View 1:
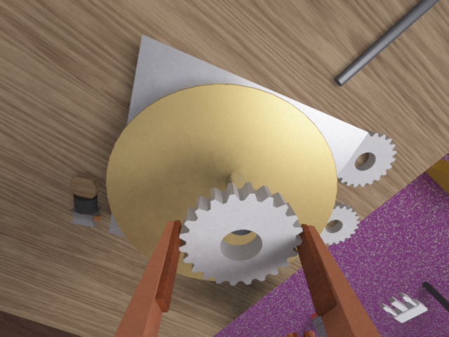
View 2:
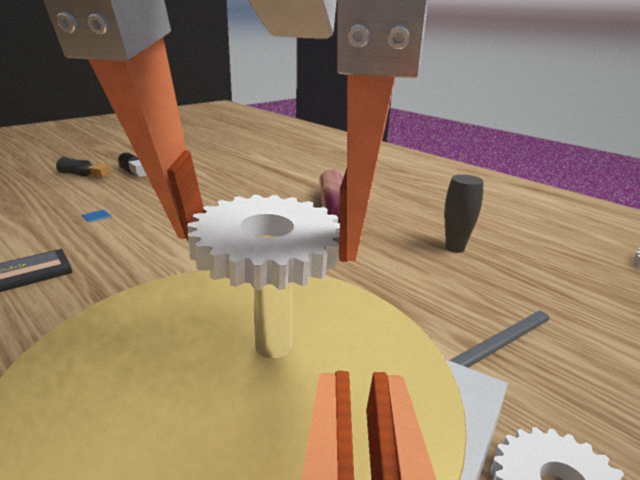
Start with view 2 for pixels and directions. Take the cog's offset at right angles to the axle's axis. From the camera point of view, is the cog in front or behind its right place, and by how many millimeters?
In front, 1.3 mm
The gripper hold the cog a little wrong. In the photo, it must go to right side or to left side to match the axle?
Right side
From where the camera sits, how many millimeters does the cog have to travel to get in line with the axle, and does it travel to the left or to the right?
1.5 mm, to the right
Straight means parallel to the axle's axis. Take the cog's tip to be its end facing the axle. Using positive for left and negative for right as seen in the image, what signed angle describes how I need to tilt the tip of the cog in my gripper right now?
-2°
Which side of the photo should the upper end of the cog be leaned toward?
The left.
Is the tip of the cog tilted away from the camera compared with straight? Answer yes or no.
yes
